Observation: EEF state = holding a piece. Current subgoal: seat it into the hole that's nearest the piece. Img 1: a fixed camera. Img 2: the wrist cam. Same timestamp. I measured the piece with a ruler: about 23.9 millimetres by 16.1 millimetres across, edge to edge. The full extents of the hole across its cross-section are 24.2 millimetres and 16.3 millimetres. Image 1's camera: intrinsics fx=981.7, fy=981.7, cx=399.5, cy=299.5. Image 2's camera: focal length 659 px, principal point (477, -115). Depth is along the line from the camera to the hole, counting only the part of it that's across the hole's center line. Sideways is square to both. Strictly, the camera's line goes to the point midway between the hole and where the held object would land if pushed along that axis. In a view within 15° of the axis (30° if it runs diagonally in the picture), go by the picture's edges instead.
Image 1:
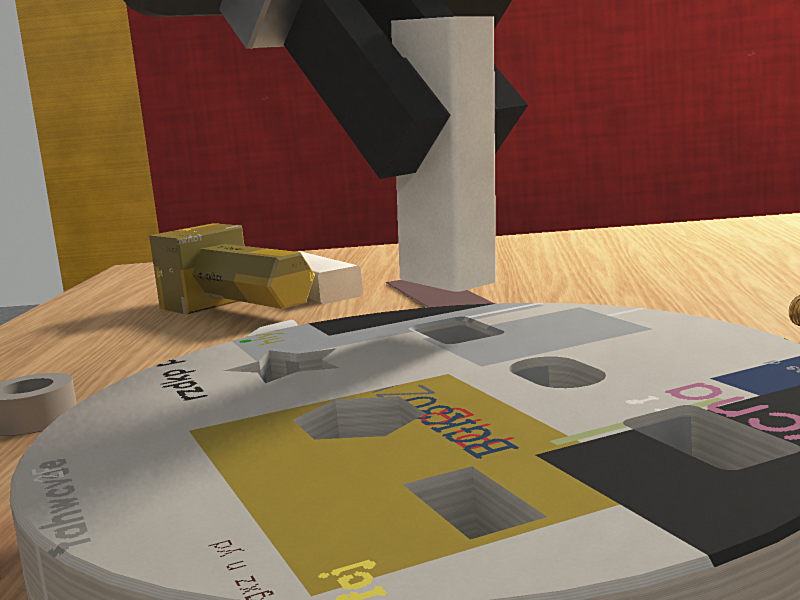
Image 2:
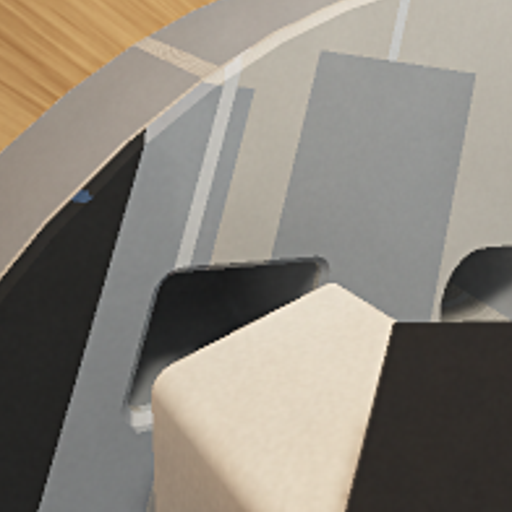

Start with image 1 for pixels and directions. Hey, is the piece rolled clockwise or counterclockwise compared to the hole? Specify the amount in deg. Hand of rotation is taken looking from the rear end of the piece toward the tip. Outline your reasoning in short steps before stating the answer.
Across its tip, its midline runs from (425, 285) to (467, 275)
Matched to the hole, that would run from (420, 283) to (472, 276)
So it's rolled about 18° counterclockwise
Final answer: 18° counterclockwise
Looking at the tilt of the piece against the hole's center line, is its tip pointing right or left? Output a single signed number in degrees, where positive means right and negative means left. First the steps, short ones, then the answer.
Tip at (447, 280)
50 mm back along its center line: (443, 95)
If it were straight, that would be at (432, 95)
The difference has a component of 10.9 px right
At about 3.79 px/mm, that's 10.9 / 3.79 = 2.9 mm
Its rear end leans asin(2.9 / 50) = 3° that way, so its tip points left
Final answer: -3
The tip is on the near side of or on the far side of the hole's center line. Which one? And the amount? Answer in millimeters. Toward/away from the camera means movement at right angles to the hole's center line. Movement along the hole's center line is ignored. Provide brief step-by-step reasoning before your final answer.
Image 1: tip at (447, 280), hole at (456, 329)
Image 2: tip at (258, 389), hole at (237, 333)
Let g be the gap along the axis, d the offset away from image 1's camera, and s the offset to the right in image 1
s ≈ -1.4 mm
In image 1 it looks 13.8 mm out along the axis: 0.97 g + 0.25 d = 13.8
In image 2 it looks 6.3 mm out along the axis: 0.6 g - 0.77 d - 0.21 s = 6.3
Solving: g = 13.5 mm, d = 2.7 mm
Final answer: 2.7 mm to the far side
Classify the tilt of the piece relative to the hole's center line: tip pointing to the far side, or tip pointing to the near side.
Far side
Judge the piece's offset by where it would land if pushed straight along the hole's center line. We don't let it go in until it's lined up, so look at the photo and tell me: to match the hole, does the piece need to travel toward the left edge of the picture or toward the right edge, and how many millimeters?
Toward the right edge, 1.4 mm
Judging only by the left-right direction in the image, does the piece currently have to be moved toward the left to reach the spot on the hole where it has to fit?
No
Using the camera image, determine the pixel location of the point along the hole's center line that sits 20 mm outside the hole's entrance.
(450, 258)
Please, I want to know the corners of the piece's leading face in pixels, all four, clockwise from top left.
(396, 278), (438, 269), (499, 281), (457, 292)
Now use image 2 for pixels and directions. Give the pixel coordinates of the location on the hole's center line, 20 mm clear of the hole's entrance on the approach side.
(307, 413)
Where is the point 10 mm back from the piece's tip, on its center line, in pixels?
(303, 432)
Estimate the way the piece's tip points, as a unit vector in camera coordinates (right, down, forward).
[-0.72, 0.06, 0.69]
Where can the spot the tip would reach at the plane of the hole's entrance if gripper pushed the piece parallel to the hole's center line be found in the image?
(215, 336)
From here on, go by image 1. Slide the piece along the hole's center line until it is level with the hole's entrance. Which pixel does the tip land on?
(450, 327)
